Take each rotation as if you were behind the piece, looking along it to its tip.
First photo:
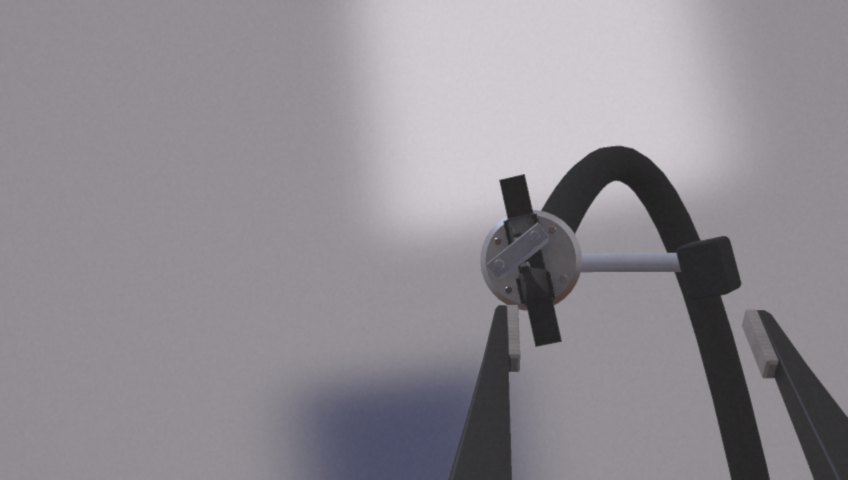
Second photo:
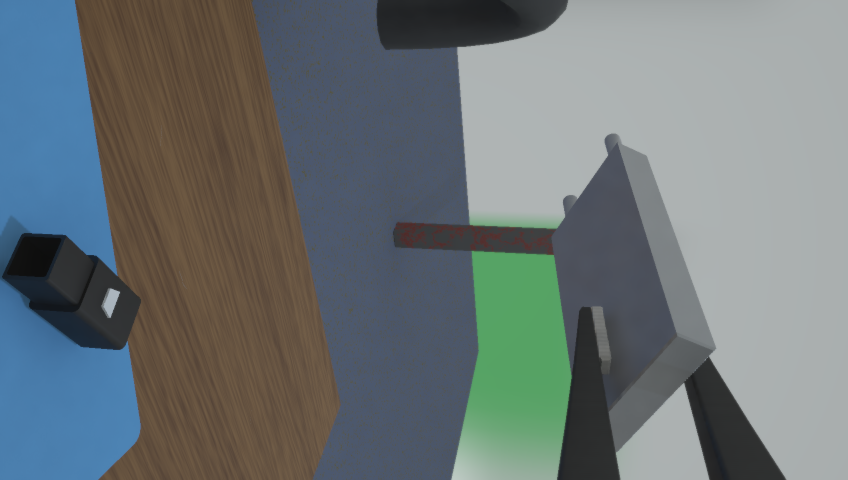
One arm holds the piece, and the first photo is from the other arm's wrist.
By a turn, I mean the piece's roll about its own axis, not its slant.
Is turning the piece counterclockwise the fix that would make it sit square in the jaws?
yes
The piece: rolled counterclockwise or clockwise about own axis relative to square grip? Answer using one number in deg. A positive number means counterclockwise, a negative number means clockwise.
-27
